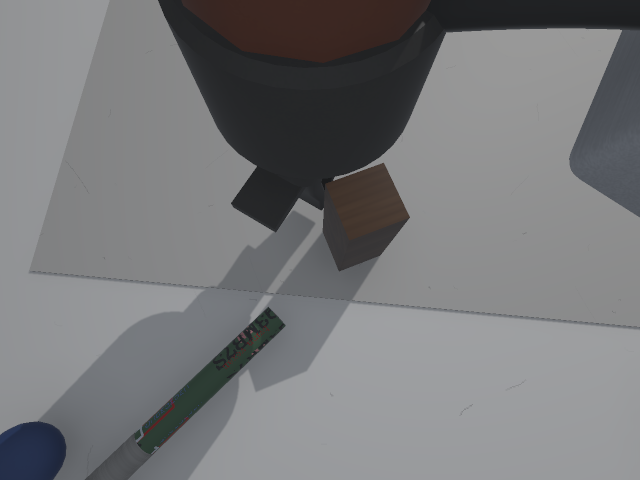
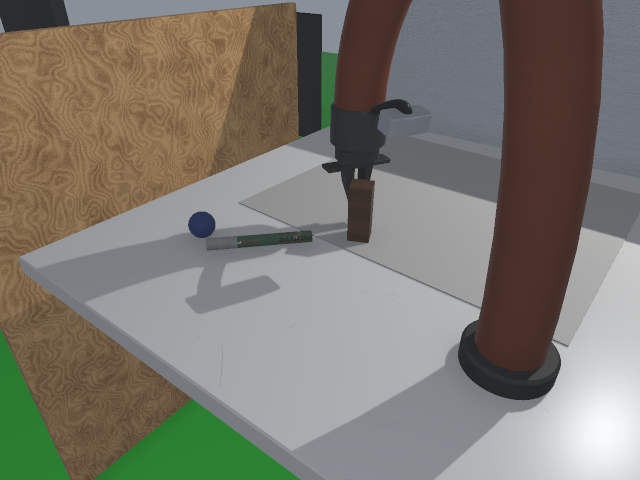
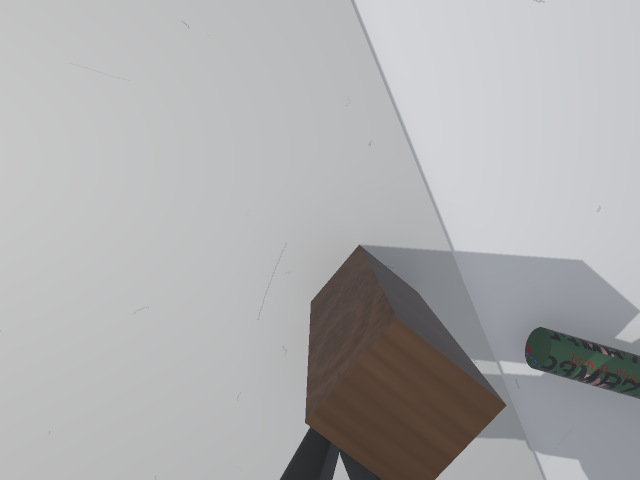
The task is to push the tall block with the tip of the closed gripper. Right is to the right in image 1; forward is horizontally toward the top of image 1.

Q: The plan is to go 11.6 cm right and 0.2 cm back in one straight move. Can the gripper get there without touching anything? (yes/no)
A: no
